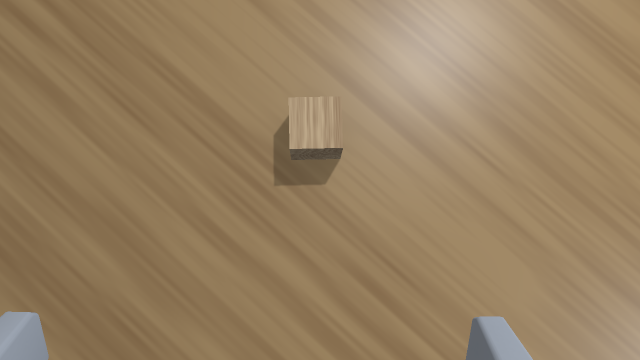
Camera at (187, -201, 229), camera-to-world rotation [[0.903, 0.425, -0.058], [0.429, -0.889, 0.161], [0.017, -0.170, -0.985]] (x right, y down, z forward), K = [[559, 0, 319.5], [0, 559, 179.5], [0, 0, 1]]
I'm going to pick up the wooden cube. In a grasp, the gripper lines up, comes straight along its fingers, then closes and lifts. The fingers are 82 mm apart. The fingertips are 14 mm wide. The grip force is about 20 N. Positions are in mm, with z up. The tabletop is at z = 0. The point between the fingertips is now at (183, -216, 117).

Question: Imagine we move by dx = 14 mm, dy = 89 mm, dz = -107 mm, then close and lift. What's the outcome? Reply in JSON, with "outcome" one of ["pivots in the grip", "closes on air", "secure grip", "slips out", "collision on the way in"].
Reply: {"outcome": "collision on the way in"}
